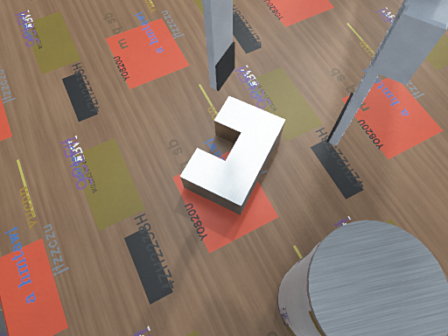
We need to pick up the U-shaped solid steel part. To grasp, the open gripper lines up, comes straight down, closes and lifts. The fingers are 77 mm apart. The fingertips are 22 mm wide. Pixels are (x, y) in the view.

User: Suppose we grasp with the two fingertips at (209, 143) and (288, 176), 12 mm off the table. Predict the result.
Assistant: It's held firmly, and lifts cleanly.
